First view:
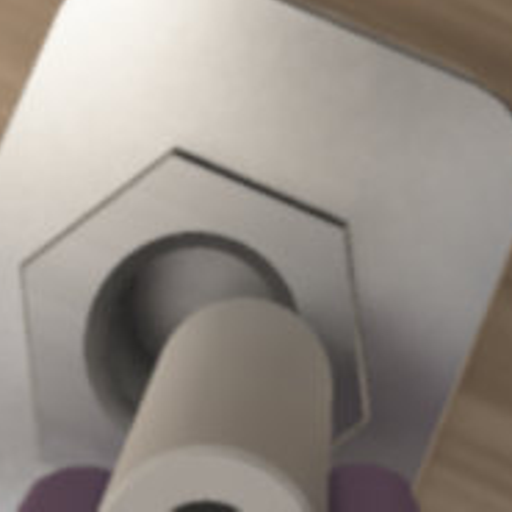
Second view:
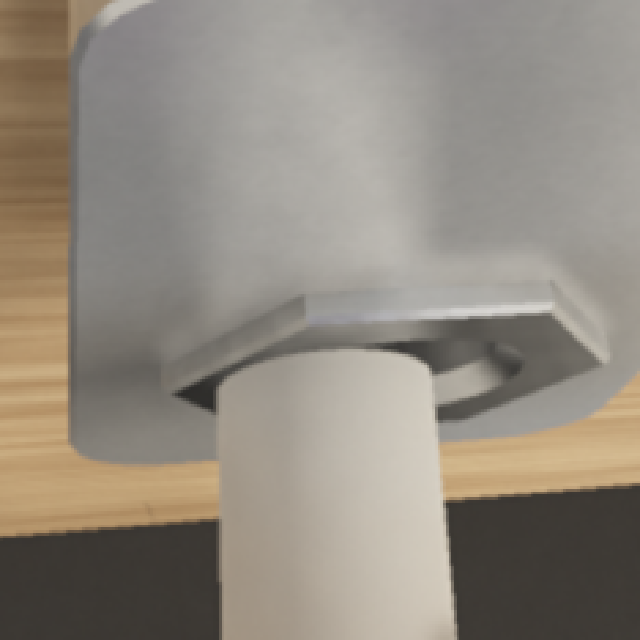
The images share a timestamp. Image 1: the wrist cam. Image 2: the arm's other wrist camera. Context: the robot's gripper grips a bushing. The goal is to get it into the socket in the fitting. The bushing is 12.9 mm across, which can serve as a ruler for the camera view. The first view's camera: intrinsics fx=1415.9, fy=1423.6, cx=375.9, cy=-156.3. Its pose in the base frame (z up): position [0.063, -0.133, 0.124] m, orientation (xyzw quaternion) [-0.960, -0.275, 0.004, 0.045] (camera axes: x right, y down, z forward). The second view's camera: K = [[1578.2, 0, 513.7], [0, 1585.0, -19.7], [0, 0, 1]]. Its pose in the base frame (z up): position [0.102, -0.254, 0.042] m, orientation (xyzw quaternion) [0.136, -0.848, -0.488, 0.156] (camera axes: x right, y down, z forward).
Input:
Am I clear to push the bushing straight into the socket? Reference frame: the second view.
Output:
Not yet. Swing the bushing's rear end 3° away from the camera, pivoting on its tip. Move the bushing 4.3 mm right and 2.1 mm away from the camera. Then push it straight in.
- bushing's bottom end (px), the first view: (243, 387)
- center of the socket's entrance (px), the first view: (193, 343)
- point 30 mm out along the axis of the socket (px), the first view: (129, 492)
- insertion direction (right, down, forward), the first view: [-0.02, 0.09, 1.00]
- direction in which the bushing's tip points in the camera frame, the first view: [-0.02, 0.03, 1.00]
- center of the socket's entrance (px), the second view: (395, 378)
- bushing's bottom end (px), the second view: (324, 386)
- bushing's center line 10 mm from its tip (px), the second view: (334, 557)
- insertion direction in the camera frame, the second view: [-0.13, -0.87, 0.47]
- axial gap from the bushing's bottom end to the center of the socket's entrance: 0.5 mm
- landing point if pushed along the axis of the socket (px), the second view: (324, 378)
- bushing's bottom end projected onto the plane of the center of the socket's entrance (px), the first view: (244, 384)
